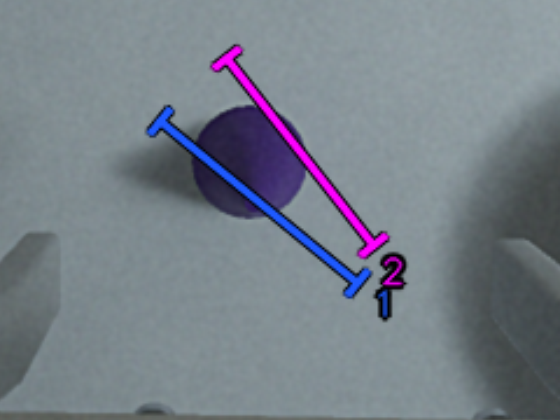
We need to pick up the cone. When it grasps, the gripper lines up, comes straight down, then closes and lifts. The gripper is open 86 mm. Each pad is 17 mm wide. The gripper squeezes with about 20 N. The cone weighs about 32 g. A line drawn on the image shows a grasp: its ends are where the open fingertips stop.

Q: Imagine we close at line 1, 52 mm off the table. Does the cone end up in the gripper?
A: Yes
